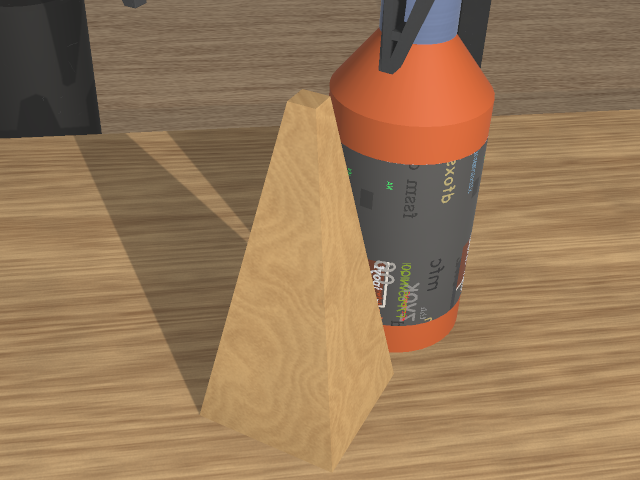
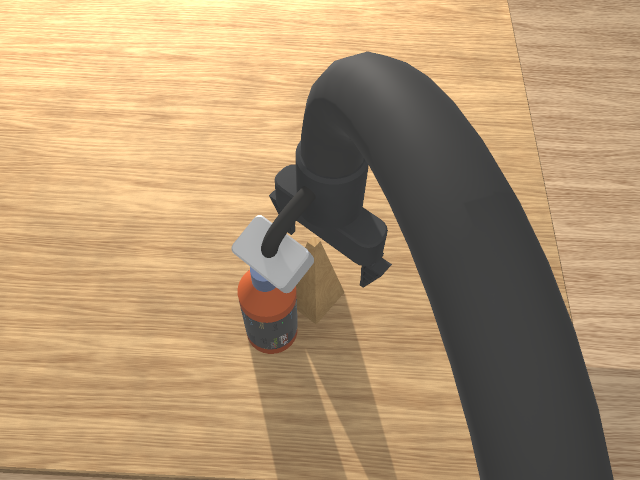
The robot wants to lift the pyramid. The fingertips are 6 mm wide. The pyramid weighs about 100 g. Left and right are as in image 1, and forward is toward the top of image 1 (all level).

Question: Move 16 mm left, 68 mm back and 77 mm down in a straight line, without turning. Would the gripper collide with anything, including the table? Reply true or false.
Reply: false
